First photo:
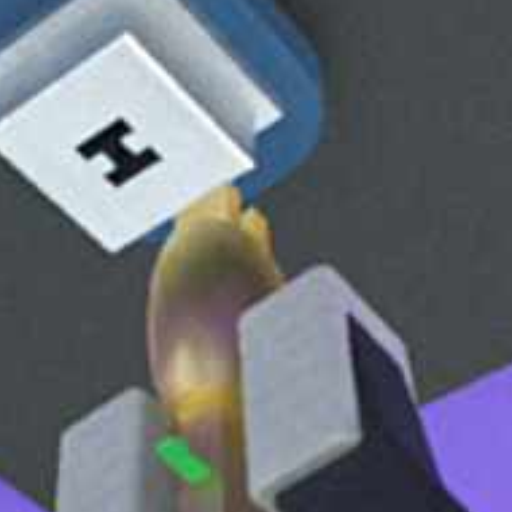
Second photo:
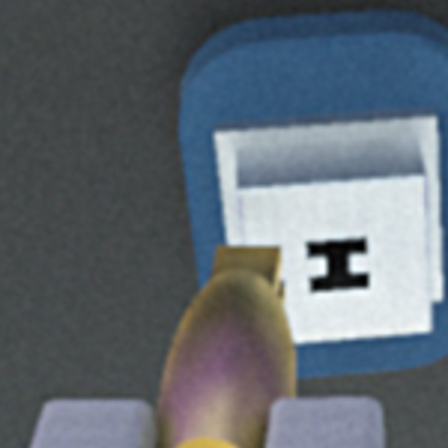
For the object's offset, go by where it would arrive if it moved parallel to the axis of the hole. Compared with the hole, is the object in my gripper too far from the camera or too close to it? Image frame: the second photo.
It's too close to the camera.
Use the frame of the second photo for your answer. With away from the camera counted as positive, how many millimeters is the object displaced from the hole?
-6.2 mm
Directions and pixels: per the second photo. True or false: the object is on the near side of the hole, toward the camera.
True
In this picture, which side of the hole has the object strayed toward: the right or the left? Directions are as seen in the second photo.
It has strayed toward the left.
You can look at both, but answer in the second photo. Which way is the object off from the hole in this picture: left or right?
left
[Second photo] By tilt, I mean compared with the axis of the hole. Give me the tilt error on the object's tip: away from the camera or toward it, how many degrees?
Toward the camera, 3.4°
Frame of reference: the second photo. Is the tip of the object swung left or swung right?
It's swung right.
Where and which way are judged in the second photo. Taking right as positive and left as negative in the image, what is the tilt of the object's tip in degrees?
7.1°
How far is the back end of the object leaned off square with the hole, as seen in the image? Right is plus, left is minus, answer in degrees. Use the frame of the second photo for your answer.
-7.1°
